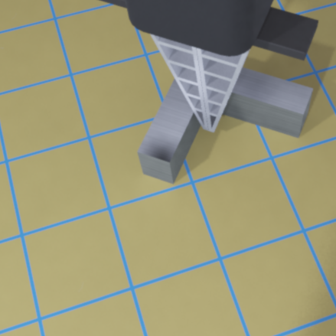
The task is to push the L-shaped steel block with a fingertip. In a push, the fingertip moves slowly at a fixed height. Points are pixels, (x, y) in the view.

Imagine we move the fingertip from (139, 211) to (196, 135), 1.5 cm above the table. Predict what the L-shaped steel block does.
It slides along with almost no turn.
